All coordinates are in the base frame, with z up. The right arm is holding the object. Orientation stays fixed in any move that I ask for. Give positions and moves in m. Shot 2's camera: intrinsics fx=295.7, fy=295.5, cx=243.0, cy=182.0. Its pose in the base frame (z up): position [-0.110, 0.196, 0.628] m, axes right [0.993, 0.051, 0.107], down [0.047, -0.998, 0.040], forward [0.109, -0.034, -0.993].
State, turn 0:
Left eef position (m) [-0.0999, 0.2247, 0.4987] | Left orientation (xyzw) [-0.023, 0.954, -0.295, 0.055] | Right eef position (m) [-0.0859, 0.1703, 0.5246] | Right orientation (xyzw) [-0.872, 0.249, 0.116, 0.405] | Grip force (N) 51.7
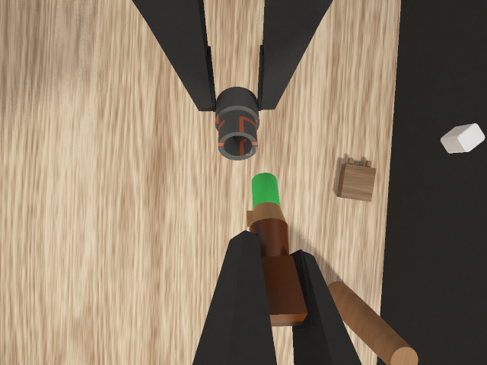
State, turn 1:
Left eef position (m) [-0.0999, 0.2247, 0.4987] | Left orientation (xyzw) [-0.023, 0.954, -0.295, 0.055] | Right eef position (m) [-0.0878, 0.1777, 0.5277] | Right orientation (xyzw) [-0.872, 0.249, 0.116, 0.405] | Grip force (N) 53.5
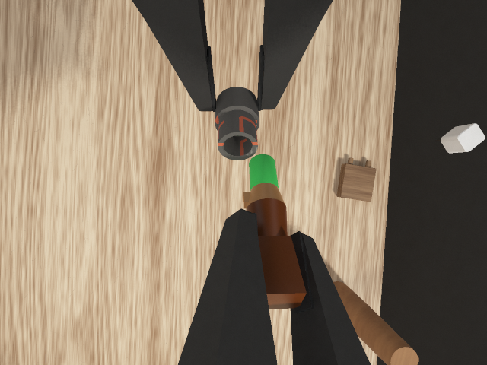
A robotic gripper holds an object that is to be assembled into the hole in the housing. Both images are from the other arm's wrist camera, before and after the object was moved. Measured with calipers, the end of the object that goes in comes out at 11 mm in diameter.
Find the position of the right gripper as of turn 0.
[-0.0859, 0.1703, 0.5246]
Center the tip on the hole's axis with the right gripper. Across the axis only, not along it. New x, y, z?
[-0.0986, 0.1824, 0.5333]
